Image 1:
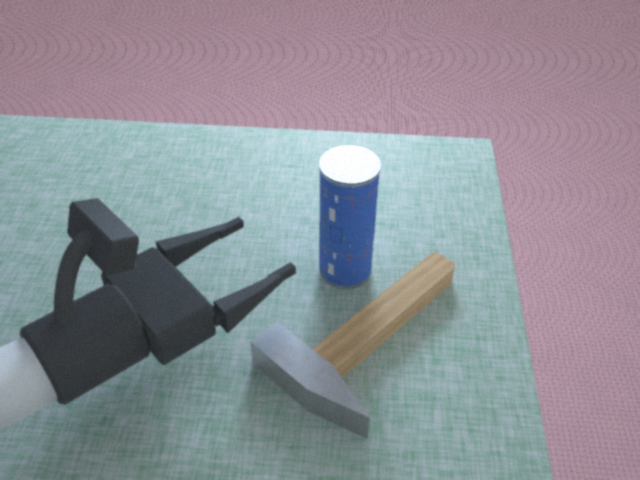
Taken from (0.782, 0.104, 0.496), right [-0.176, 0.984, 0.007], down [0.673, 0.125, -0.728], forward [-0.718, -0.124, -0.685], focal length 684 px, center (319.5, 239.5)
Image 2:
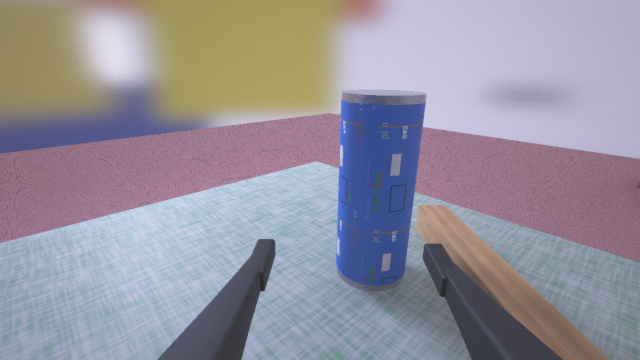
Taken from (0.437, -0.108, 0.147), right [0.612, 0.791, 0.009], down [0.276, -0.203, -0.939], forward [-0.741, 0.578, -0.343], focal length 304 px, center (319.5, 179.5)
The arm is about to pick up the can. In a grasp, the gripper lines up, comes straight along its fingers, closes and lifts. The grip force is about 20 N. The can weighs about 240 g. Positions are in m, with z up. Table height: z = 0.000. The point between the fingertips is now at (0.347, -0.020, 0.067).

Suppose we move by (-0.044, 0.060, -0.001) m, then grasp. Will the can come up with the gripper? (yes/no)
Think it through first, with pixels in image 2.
Open fingertips: (318, 192) and (419, 194)
Their height above the table: 0.066 m
Way in: clear.
The fingers overlap it by 0.021 m from their tips.
Width at the pads: 0.050 m
Once gripped, the pads press on it about 15° from head-on.
Weight: about 240 g
Center of mass: (375, 189)
The pads can hold that.
Answer: yes
